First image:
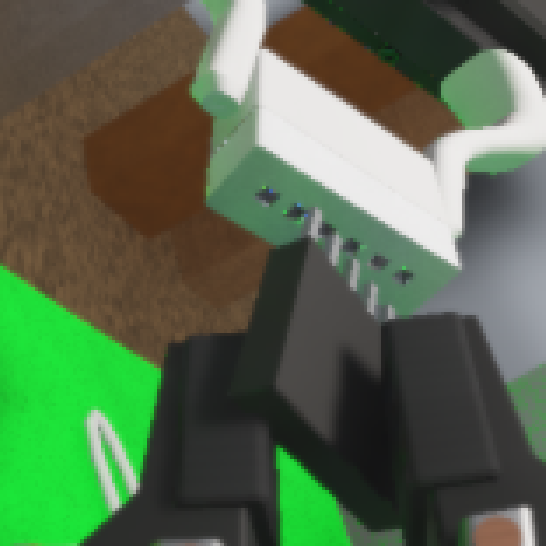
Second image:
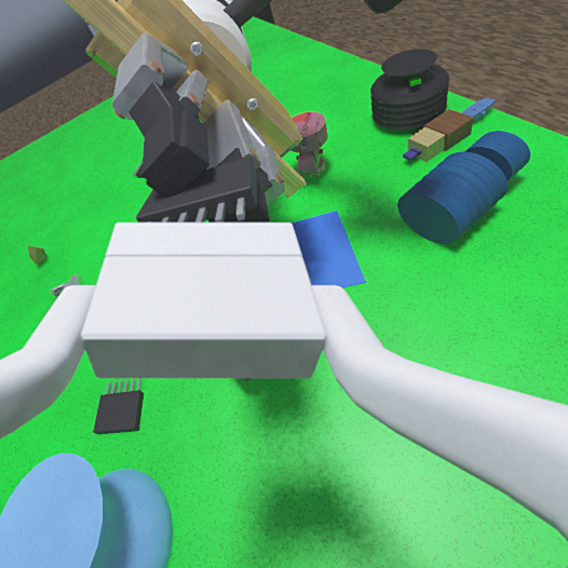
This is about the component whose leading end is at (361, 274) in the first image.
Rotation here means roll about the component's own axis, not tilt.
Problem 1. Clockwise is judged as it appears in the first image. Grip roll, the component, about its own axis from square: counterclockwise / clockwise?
Counterclockwise
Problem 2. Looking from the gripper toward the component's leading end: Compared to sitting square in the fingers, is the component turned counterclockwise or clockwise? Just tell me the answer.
Counterclockwise
